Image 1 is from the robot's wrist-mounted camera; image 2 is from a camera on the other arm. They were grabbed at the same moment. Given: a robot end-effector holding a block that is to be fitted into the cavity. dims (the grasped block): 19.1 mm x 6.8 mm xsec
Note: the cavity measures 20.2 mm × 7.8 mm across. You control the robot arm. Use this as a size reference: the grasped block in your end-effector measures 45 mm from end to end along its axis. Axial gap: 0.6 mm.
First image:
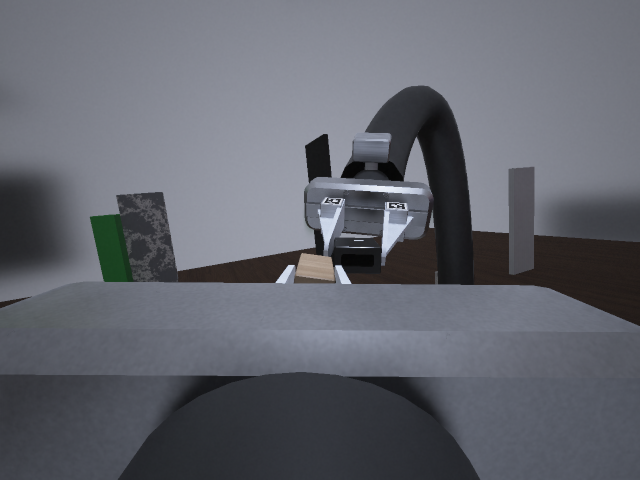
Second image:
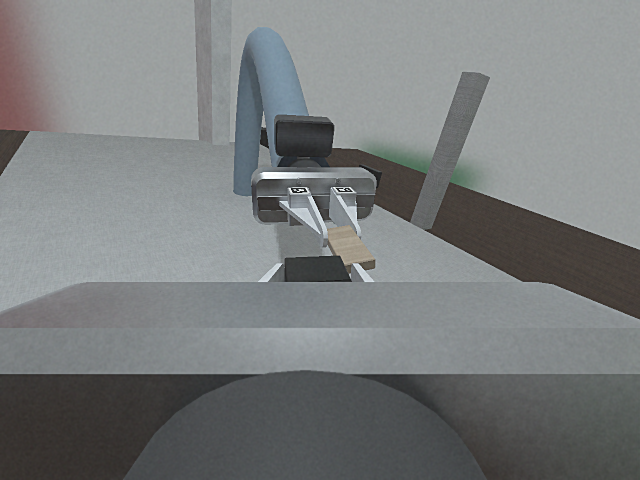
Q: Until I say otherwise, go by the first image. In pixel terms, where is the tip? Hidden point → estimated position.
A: [315, 260]
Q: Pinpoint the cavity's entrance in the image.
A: [357, 260]
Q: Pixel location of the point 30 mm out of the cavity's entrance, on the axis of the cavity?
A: [362, 275]
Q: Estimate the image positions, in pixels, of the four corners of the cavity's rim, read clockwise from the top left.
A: [341, 253], [374, 254], [373, 267], [341, 266]
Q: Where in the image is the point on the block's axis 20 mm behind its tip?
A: [315, 269]
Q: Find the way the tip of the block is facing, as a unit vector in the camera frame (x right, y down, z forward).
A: [-0.01, -0.17, 0.99]
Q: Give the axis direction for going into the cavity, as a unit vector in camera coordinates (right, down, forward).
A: [0.05, -0.17, 0.98]
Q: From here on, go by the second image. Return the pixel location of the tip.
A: [359, 267]
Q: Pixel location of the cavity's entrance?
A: [312, 270]
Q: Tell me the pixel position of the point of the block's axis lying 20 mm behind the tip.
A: [348, 249]
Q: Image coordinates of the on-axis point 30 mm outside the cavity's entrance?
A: [305, 243]
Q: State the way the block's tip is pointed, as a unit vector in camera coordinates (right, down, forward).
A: [0.22, 0.46, -0.86]
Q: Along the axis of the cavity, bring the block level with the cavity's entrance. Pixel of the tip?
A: [359, 267]
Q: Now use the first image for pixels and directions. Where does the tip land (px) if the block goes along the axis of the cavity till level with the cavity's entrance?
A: [315, 259]
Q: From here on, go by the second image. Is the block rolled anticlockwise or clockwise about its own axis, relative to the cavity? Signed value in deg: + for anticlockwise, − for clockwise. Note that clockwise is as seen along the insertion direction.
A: -7.5
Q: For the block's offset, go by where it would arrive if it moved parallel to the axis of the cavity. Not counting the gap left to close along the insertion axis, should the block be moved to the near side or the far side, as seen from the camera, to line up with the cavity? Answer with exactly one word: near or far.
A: near
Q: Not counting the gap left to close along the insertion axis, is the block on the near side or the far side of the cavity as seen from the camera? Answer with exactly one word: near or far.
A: far
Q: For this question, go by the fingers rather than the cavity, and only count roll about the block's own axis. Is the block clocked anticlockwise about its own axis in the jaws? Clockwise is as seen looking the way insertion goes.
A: no
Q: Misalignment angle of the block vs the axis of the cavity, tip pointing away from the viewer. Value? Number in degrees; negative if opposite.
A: +1.4
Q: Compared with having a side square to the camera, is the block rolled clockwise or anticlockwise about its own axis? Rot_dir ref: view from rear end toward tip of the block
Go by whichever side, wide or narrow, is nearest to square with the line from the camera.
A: anticlockwise
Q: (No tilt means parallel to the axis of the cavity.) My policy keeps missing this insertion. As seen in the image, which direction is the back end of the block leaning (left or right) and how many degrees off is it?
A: Left, 2.7 degrees
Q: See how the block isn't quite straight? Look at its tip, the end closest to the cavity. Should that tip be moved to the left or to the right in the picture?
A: Left
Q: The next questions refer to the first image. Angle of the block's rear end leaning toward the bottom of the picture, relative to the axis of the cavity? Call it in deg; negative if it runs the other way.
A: -0.2
